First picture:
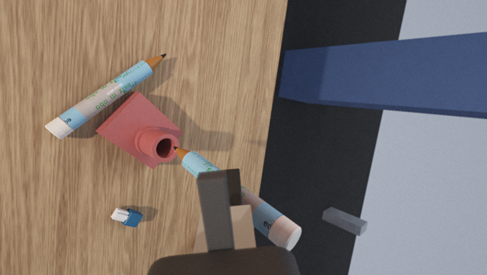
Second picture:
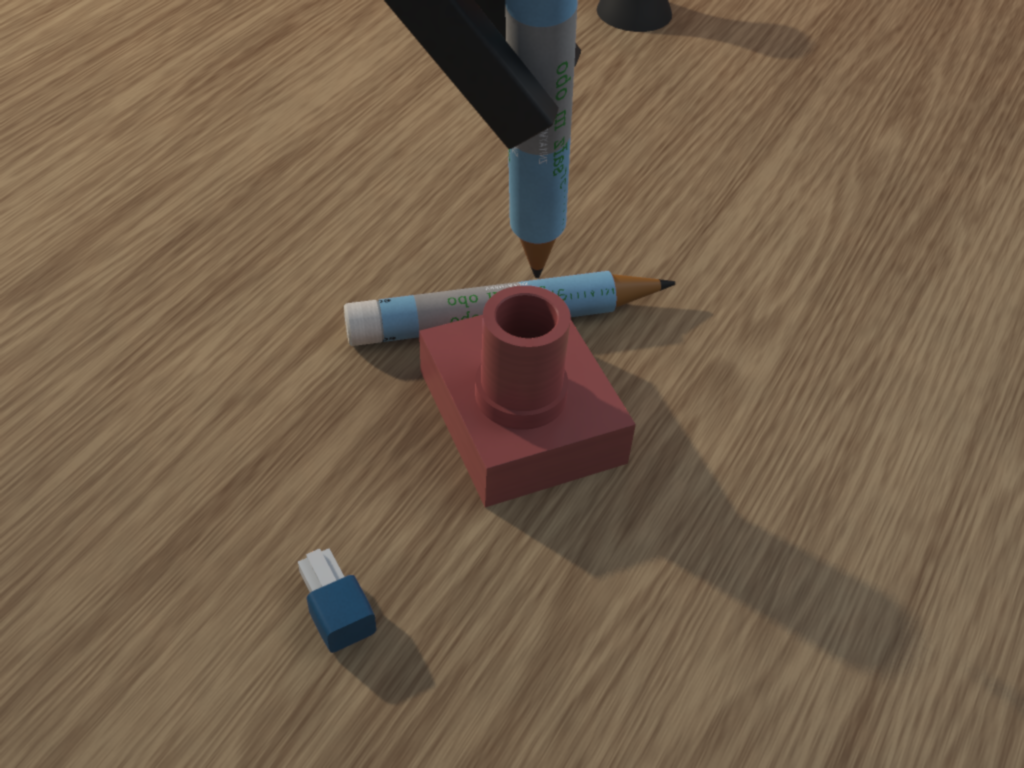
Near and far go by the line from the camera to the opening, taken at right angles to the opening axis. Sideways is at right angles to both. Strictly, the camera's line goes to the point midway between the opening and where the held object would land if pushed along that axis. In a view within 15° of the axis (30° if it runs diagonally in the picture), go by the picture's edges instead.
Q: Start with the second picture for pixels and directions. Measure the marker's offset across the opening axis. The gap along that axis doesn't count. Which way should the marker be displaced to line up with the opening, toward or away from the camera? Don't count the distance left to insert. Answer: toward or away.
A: toward
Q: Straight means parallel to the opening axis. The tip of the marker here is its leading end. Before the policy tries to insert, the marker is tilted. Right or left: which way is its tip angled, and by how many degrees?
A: Right, 2 degrees
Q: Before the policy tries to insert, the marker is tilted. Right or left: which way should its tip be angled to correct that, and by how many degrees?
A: Left, 2 degrees
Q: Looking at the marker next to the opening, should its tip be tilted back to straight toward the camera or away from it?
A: Its tip should be tilted back toward the camera.
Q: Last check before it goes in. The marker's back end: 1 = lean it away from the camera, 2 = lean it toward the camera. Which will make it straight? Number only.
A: 1
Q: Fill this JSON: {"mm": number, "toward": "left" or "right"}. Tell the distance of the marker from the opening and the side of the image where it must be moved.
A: {"mm": 3, "toward": "left"}
